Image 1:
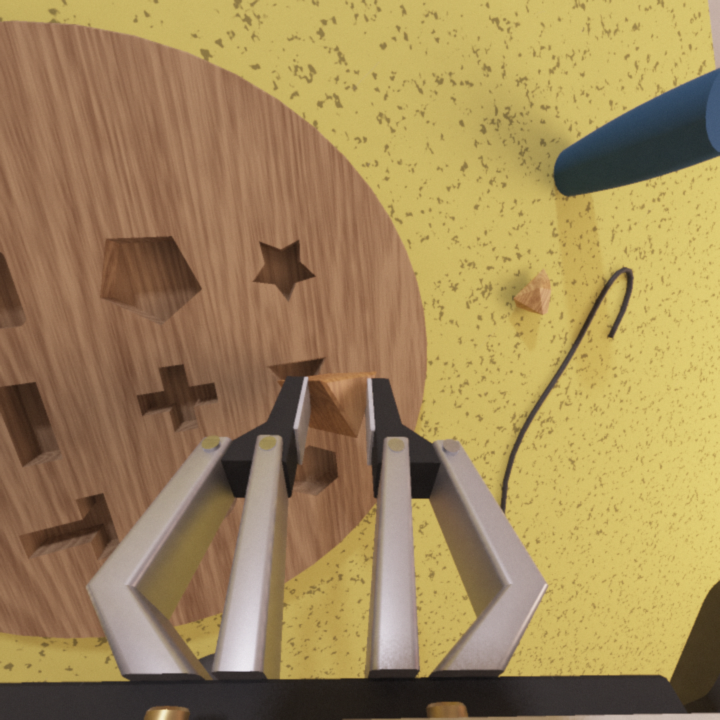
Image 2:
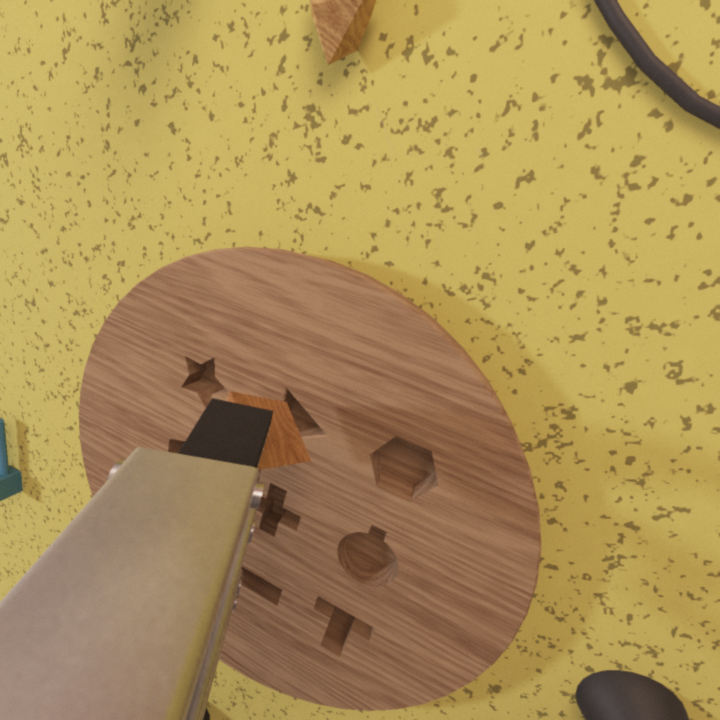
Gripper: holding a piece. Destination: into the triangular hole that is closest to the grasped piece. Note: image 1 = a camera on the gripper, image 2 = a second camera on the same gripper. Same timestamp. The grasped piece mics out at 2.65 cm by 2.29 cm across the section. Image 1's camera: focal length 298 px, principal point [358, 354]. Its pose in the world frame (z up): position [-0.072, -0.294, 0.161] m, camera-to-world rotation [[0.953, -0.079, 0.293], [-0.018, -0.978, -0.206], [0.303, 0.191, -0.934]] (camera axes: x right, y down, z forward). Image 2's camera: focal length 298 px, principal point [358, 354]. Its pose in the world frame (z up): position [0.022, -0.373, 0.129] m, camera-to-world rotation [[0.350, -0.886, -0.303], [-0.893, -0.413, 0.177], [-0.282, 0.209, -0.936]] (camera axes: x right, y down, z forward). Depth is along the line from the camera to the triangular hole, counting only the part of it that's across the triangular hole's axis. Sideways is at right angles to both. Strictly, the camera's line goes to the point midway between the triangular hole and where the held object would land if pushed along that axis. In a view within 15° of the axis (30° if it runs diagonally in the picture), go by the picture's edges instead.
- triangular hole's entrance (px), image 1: [299, 378]
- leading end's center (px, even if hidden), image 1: [304, 393]
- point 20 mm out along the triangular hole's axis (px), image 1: [304, 390]
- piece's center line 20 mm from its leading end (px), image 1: [329, 395]
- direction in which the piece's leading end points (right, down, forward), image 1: [-0.64, 0.07, 0.76]
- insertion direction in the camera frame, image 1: [-0.30, -0.19, 0.93]
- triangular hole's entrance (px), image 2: [295, 421]
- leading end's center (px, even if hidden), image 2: [284, 439]
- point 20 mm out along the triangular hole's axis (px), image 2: [271, 442]
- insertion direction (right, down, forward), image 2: [0.28, -0.21, 0.94]
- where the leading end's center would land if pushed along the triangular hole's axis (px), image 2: [301, 424]
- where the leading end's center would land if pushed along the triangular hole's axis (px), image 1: [300, 384]

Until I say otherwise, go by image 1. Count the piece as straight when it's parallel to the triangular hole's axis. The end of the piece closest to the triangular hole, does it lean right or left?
It leans left.

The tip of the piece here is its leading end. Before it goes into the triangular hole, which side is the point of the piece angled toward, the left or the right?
It's angled toward the left.

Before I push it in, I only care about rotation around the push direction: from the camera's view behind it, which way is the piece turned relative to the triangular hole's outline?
Clockwise

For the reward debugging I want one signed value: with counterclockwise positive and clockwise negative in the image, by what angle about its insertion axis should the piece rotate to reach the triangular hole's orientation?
6°

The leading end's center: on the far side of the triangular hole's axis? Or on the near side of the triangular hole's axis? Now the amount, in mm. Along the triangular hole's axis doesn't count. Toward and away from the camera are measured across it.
3.4 mm to the far side

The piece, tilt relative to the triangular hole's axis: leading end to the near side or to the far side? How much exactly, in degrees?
5° to the far side

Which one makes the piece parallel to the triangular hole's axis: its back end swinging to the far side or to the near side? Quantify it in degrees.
5° to the far side

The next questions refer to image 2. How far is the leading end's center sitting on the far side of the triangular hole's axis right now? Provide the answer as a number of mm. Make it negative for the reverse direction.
-1.9
